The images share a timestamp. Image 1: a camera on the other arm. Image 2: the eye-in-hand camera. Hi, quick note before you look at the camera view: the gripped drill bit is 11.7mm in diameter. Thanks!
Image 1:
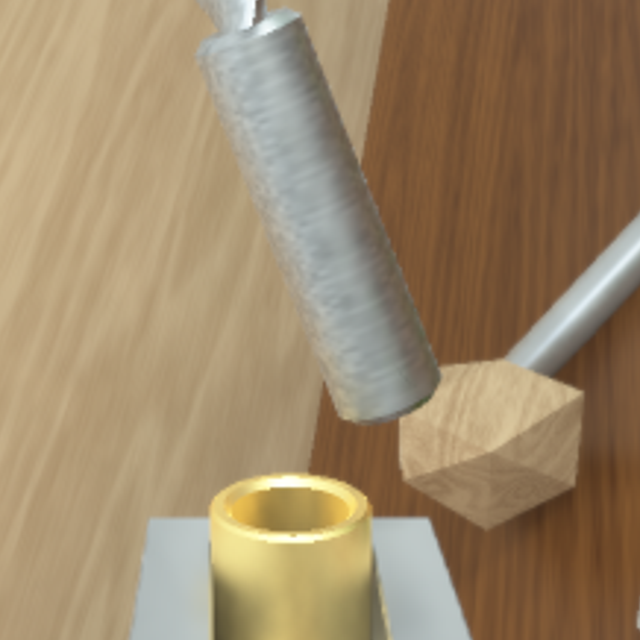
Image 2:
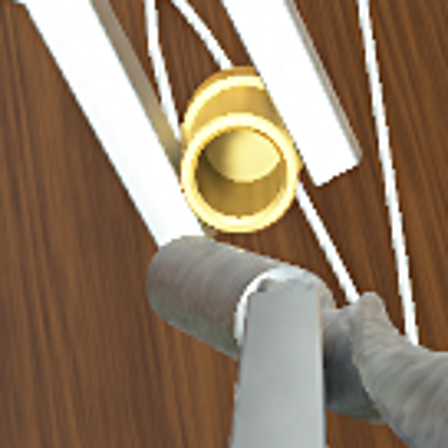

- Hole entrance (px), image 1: x=290, y=503
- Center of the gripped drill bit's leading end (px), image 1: x=393, y=403
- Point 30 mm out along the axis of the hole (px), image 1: x=285, y=213
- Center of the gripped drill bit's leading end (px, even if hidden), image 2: x=187, y=280
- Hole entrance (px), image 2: x=238, y=175
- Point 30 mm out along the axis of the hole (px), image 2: x=230, y=229
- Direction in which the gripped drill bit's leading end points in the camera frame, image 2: [-0.32, 0.13, 0.94]
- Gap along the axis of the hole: 7.5 mm
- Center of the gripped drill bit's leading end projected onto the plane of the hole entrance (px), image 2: x=190, y=264
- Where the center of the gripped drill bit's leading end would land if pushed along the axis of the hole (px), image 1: x=393, y=471
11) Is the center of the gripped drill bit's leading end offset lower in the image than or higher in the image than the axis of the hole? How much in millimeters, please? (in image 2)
Lower, 12.1 mm
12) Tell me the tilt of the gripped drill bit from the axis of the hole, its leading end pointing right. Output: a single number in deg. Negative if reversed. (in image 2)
-18.4
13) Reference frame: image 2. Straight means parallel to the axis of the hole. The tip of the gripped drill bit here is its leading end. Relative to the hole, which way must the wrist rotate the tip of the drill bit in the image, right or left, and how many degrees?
Right, 18.4 degrees
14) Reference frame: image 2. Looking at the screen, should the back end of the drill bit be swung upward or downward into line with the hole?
downward
